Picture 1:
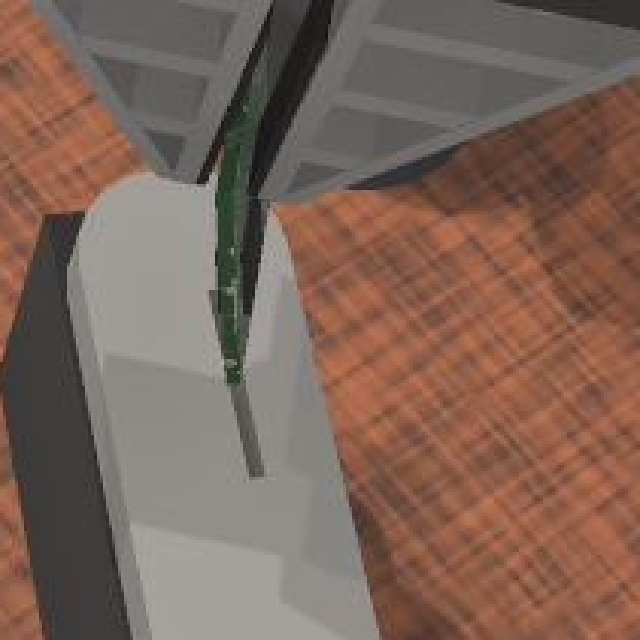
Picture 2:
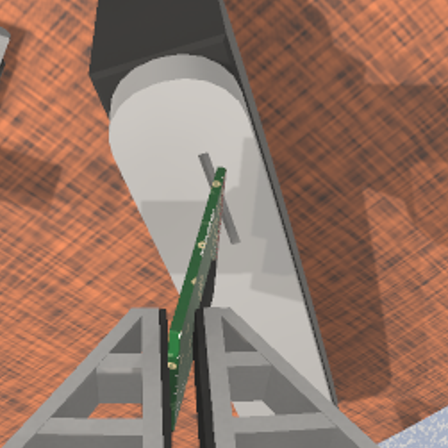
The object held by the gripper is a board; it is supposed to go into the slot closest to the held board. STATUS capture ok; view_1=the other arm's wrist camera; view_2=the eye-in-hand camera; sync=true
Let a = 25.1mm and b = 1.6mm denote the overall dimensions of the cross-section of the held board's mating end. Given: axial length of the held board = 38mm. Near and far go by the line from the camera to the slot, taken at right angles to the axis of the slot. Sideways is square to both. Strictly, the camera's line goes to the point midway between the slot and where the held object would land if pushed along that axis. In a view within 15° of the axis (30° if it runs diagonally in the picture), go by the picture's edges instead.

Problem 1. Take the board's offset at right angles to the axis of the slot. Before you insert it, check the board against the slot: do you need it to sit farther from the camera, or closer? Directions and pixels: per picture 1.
Closer
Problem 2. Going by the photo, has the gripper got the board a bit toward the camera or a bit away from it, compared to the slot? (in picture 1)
A bit away from the camera, 5 mm.
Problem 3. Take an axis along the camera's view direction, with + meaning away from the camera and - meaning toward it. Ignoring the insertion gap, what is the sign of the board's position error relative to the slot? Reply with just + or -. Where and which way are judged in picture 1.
+
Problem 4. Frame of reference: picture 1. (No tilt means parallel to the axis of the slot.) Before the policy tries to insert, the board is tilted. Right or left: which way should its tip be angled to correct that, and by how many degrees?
Left, 14.7 degrees
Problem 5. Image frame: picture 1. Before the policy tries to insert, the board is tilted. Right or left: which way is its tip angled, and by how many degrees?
Right, 14.7 degrees
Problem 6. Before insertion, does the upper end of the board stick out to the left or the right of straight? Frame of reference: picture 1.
left
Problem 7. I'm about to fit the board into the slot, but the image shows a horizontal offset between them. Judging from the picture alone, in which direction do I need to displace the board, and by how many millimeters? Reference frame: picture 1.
Right, 3 mm.
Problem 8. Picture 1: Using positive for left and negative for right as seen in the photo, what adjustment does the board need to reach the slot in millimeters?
-3 mm
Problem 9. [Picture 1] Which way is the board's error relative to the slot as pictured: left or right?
Left
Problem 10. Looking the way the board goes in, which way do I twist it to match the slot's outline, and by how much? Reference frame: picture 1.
Counterclockwise, 19.6°
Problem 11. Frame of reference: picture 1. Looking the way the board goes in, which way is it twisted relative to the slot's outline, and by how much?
Clockwise, 19.6°
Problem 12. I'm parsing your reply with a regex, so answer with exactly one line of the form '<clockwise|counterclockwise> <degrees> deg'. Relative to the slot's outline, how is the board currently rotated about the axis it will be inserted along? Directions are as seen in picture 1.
clockwise 19.6 deg
